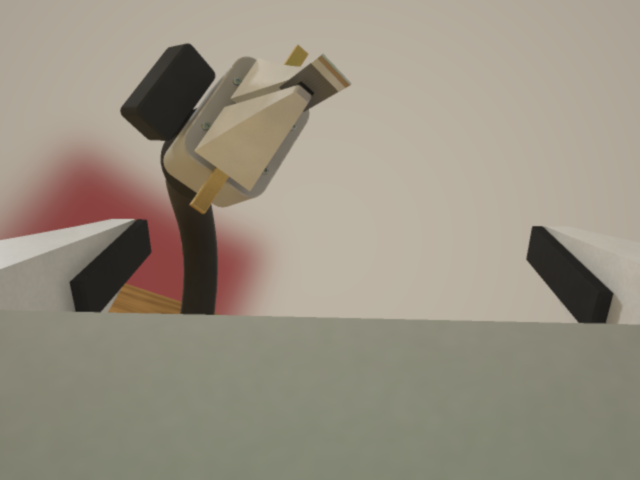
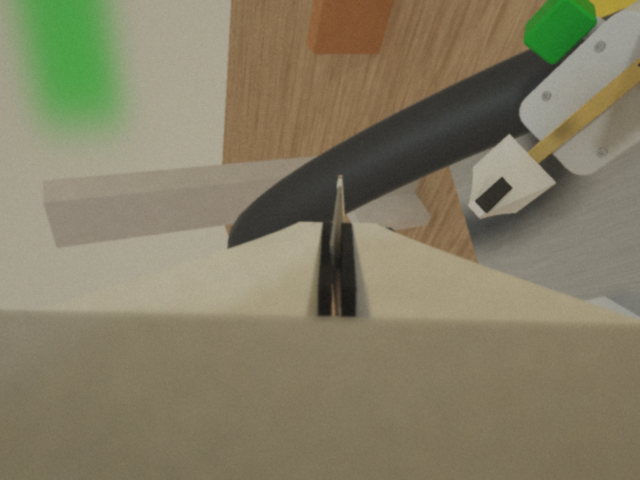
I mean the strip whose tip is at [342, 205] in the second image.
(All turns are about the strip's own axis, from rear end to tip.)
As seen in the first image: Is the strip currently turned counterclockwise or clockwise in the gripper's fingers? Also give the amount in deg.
4.8 deg clockwise
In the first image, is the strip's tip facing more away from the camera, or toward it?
toward
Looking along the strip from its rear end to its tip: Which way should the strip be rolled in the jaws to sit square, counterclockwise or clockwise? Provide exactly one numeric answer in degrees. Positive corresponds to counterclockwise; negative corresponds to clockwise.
-4.8
